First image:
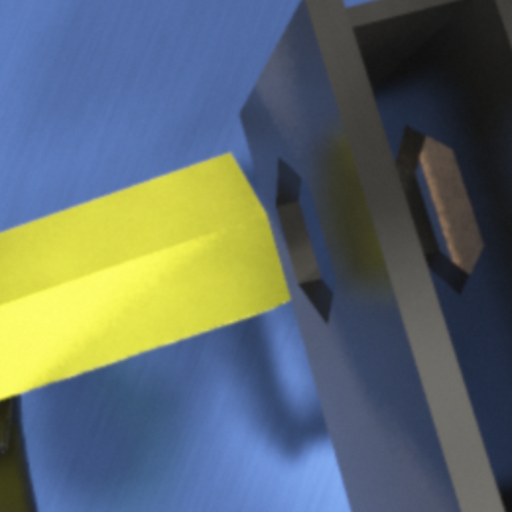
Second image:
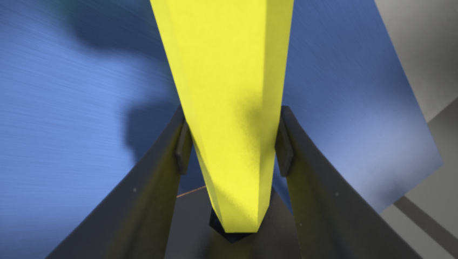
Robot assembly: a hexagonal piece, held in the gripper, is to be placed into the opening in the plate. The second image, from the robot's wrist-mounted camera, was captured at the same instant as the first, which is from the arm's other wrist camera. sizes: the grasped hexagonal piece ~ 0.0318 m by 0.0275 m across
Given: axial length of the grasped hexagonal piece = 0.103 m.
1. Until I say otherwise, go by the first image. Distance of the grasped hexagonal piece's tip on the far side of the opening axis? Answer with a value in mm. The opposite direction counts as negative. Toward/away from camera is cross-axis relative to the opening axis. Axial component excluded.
-0.6
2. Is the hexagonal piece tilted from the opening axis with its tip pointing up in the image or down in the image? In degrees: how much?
6° up
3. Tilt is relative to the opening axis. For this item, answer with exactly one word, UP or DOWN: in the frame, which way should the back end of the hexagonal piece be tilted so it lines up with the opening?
UP
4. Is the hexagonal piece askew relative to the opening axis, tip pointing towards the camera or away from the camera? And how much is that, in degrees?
0°
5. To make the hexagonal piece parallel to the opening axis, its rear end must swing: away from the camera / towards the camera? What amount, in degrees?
0°
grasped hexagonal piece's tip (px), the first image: (254, 232)
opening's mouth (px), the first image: (302, 239)
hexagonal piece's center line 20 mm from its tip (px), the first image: (150, 267)
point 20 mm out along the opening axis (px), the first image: (194, 264)
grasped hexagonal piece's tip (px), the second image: (240, 205)
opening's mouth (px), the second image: (234, 213)
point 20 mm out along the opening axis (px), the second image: (235, 195)
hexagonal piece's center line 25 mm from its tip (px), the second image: (238, 181)
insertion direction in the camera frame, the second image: [0.00, 0.77, 0.64]
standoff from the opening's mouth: 8.2 mm
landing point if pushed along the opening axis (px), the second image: (239, 212)
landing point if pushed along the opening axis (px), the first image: (298, 221)
